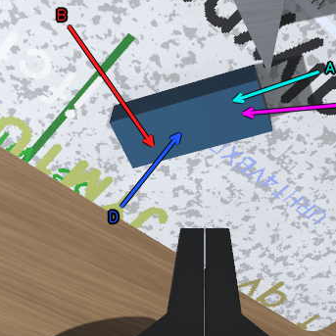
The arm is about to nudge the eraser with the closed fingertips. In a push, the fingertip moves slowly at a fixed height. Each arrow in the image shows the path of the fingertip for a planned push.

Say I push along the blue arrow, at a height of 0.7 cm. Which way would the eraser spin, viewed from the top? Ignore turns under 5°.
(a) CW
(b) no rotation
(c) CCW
a
